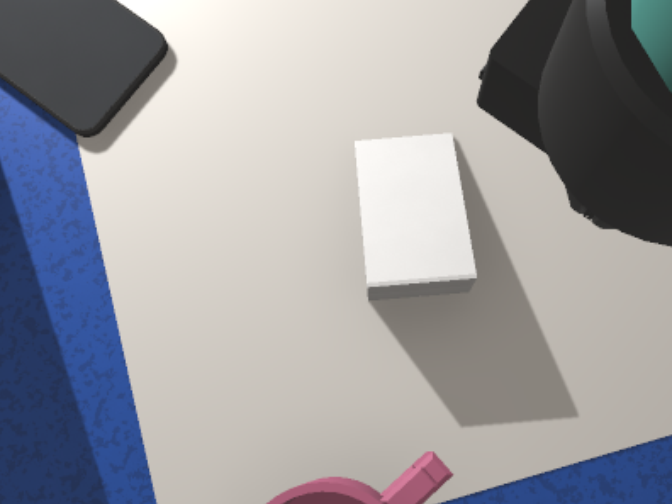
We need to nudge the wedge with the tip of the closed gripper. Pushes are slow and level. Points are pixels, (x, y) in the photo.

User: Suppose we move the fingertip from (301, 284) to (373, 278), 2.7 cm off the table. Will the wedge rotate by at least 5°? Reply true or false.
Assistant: true
